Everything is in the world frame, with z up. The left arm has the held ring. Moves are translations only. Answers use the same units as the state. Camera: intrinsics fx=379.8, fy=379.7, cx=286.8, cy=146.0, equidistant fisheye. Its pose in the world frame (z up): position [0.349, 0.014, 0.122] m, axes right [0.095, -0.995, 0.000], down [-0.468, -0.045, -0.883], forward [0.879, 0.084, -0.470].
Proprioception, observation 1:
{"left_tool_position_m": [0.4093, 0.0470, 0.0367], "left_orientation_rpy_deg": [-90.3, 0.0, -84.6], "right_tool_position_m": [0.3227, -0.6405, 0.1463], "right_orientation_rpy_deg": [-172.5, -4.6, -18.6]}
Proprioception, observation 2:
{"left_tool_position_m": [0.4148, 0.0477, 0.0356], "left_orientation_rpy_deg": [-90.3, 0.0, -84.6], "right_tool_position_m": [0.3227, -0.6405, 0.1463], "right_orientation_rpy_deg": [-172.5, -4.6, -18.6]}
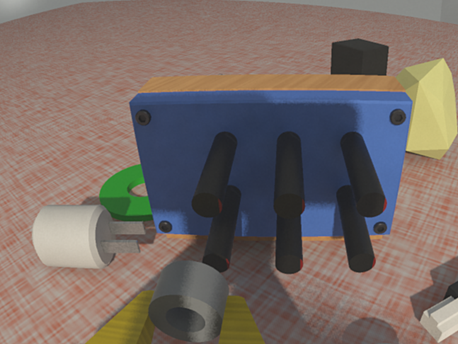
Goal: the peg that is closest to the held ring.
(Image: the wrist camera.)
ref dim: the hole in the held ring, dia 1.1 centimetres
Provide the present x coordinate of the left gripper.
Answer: 0.4148 m

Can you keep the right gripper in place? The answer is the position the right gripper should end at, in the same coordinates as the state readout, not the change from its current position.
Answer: [0.3227, -0.6405, 0.1463]
